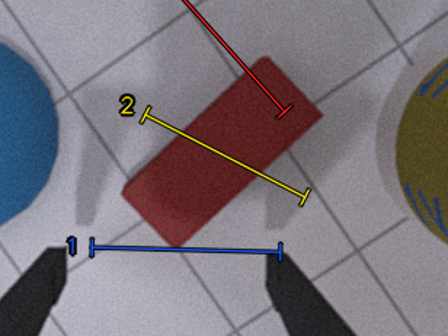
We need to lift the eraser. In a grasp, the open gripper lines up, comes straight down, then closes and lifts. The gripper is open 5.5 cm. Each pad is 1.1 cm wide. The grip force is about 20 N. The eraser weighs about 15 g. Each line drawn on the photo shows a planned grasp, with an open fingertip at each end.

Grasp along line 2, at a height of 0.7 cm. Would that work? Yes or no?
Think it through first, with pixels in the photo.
Open fingertips: (145, 114) and (305, 197)
Way in: clear.
The fingers overlap it by 0.6 cm from their tips.
Width at the pads: 2.7 cm
Once gripped, the pads press on it about 10° from head-on.
Weight: about 15 g
Center of mass: (219, 151), 0.0 cm horizontally from the middle of where it's gripped
The pads can hold that.
Answer: Yes
